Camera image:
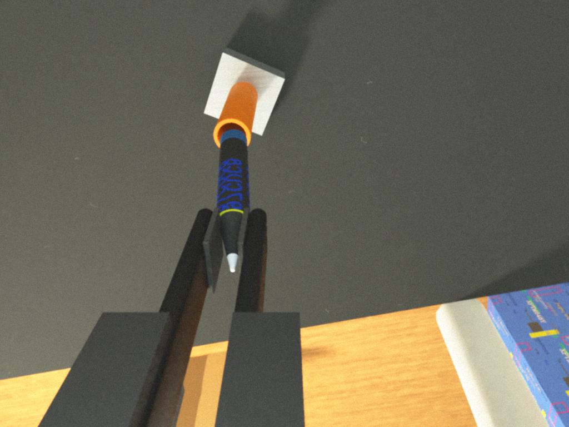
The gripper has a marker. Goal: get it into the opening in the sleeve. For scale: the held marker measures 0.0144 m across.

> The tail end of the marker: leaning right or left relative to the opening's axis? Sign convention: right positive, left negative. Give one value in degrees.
8
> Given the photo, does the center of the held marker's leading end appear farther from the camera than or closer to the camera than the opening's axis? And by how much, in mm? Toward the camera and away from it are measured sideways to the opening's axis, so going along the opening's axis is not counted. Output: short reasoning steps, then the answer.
Leading end at [233, 140], opening at [232, 136]
Gap along the axis ≈ 11.0 mm
Pushed straight in, it lands at [235, 132]
Its miss has a component of 5.2 px closer to the camera
Scale that way ≈ 1.65 px/mm
Offset = 5.2 / 1.65 = 3.2 mm
Final answer: Closer, 3.2 mm
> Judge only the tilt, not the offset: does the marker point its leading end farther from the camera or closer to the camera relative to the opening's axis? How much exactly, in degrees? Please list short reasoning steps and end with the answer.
Leading end at [233, 140]
50 mm back along its center line: [233, 200]
If it were straight, that would be at [221, 187]
The difference has a component of 10.3 px farther from the camera
At about 1.93 px/mm, that's 10.3 / 1.93 = 5.3 mm
Its tail end leans asin(5.3 / 50) = 6° that way, so its leading end points closer to the camera
Final answer: Closer, 6°
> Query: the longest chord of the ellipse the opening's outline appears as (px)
29 px
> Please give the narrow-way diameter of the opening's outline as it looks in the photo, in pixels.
26 px
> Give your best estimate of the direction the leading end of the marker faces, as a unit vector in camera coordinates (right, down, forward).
[-0.09, -0.67, 0.74]
